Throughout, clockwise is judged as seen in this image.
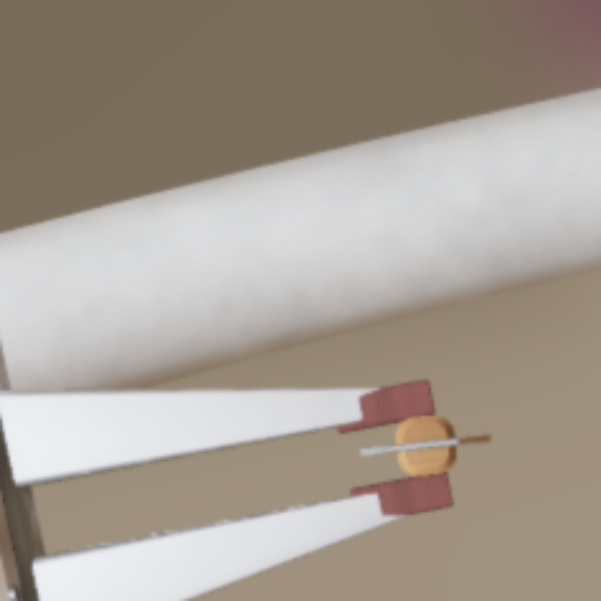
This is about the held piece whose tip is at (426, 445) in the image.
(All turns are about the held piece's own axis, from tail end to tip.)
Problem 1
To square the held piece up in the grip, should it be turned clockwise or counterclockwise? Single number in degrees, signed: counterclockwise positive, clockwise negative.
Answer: 5

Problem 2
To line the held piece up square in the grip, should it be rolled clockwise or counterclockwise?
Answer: counterclockwise
